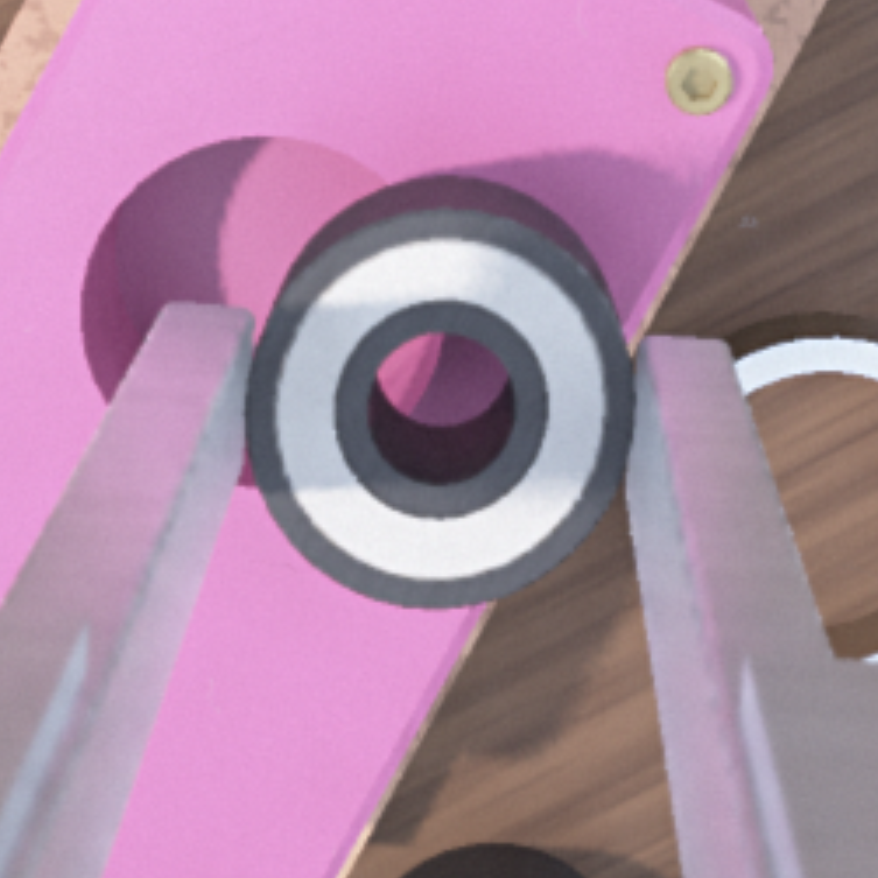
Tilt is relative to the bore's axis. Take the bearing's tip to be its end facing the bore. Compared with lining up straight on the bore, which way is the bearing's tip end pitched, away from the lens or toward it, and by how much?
Away from the lens, 8°
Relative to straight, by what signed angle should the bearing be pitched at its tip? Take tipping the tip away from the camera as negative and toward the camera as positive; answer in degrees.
+8°
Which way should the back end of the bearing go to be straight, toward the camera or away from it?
Away from the camera, by 8°.
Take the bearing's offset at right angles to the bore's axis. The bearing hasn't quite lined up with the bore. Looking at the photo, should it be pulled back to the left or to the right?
It should be pulled back to the left.
